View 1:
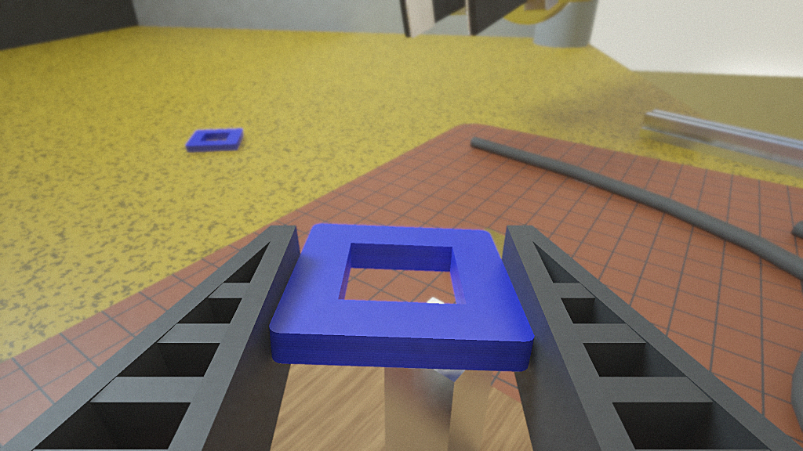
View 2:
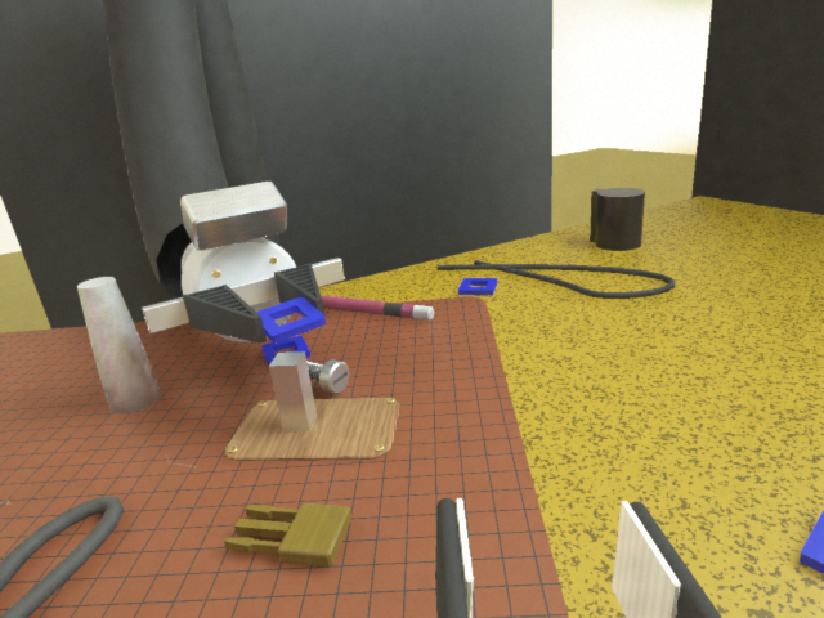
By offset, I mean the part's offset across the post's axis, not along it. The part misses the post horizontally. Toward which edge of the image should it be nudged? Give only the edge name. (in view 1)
right

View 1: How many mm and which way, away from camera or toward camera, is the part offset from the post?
9 mm toward the camera.

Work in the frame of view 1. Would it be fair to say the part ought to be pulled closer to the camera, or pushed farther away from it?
pushed

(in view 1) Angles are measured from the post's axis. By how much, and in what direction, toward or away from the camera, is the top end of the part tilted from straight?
7° away from the camera

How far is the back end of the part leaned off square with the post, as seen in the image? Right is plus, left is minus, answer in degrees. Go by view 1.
2°
